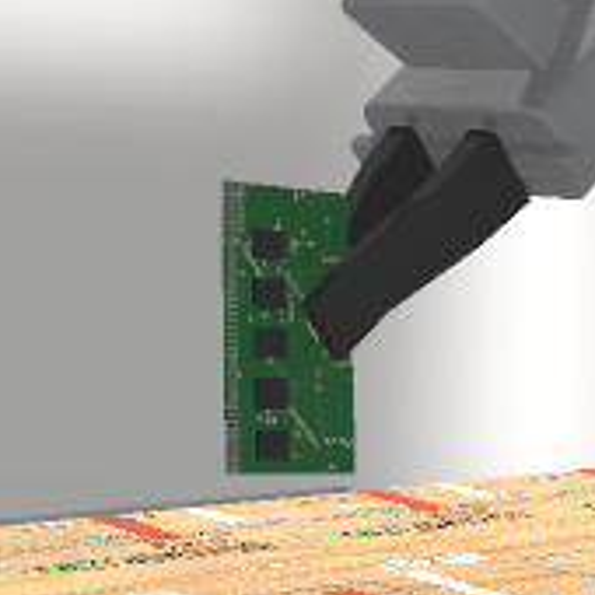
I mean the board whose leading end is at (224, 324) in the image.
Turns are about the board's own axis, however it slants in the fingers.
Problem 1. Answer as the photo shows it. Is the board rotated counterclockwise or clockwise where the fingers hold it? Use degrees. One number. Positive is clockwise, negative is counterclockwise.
-9.2
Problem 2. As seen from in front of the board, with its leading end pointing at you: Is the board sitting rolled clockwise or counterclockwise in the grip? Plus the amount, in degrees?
9.2° counterclockwise
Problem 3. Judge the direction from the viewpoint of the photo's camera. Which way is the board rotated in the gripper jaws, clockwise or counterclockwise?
Counterclockwise
